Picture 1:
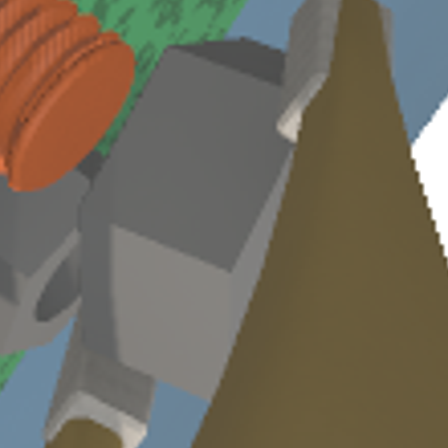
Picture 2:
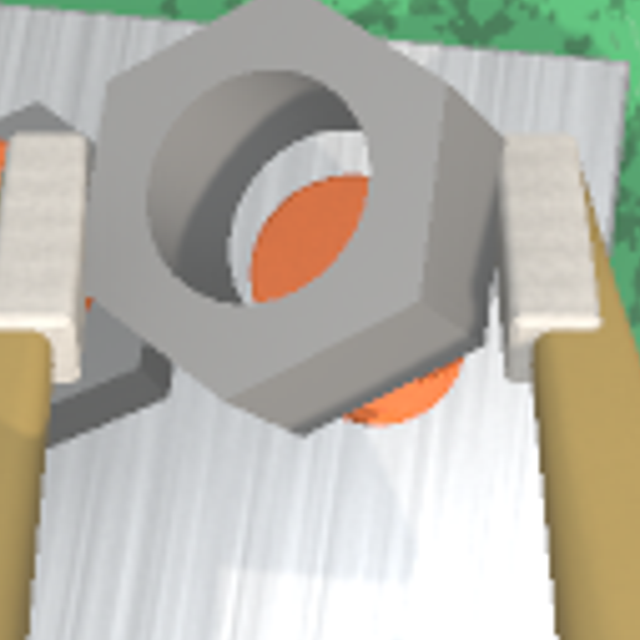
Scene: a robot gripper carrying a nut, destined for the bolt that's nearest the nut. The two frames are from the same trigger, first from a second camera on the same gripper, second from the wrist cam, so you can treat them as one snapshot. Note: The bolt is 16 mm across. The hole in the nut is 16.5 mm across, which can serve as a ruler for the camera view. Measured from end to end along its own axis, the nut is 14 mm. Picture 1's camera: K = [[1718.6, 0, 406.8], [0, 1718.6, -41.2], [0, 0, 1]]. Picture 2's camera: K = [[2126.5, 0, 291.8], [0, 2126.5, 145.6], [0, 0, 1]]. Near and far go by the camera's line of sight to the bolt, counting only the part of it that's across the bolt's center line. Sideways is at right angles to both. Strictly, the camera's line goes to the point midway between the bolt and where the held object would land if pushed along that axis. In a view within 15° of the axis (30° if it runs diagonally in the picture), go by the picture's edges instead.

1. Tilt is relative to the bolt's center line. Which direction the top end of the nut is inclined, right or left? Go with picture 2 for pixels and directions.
It is inclined to the left.

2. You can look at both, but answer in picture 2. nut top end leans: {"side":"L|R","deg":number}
{"side":"L","deg":14}

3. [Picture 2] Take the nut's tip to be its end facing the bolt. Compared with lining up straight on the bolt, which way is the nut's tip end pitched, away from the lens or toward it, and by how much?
Toward the lens, 7°
